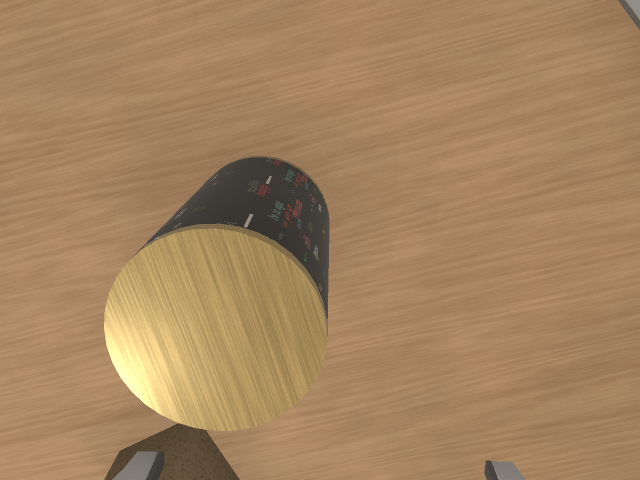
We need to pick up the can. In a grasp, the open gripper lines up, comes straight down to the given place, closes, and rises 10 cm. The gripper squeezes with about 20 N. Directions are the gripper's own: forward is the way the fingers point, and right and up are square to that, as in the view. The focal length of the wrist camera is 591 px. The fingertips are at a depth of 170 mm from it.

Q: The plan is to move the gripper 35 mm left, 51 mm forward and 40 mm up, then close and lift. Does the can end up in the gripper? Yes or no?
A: Yes

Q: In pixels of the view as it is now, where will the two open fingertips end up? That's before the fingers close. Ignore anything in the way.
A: (97, 264) and (359, 270)

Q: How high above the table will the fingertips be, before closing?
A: 85 mm
